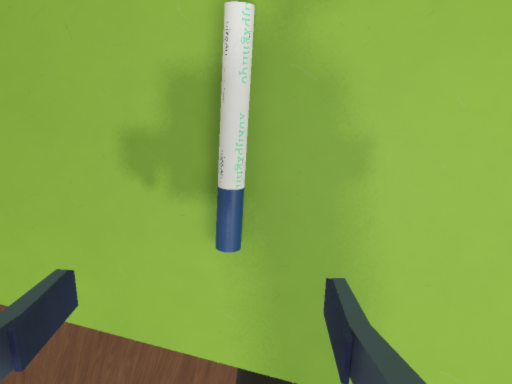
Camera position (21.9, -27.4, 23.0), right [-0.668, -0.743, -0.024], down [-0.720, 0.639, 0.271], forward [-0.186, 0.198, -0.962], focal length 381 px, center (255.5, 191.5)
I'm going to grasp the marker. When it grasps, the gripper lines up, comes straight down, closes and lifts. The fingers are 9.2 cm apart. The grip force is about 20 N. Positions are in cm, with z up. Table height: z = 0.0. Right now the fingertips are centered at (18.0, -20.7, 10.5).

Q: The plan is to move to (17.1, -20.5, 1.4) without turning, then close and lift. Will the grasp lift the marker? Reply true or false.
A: false

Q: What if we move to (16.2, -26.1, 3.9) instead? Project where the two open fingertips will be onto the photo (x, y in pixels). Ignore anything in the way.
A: (230, 184) and (409, 188)

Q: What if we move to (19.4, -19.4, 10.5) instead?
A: (25, 283) and (272, 290)

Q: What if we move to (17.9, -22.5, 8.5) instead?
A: (128, 238) and (352, 245)

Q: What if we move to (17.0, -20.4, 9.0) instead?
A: (106, 289) and (328, 296)

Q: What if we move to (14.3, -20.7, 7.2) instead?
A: (168, 303) and (363, 310)
